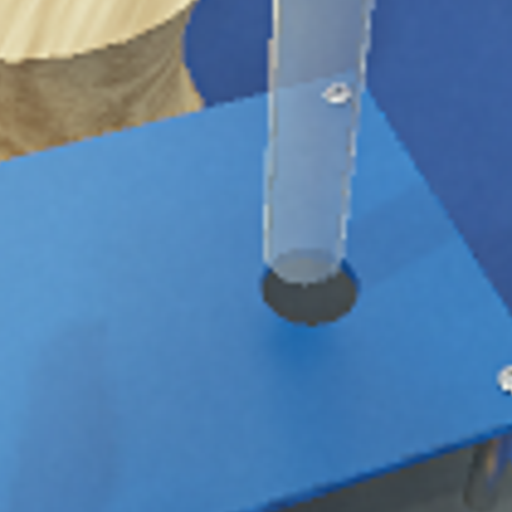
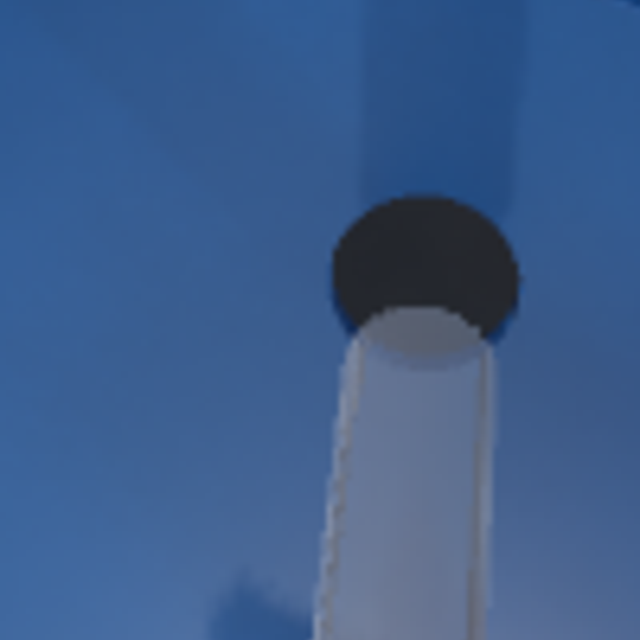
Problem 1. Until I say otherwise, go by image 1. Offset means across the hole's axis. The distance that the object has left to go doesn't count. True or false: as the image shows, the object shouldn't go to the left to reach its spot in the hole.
True
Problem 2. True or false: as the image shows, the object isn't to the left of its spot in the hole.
False
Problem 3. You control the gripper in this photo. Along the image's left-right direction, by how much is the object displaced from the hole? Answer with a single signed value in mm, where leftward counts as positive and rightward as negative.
+1.3 mm
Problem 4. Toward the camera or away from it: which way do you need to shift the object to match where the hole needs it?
Away
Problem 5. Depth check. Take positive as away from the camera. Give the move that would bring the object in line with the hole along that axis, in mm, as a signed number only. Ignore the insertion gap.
+1.7
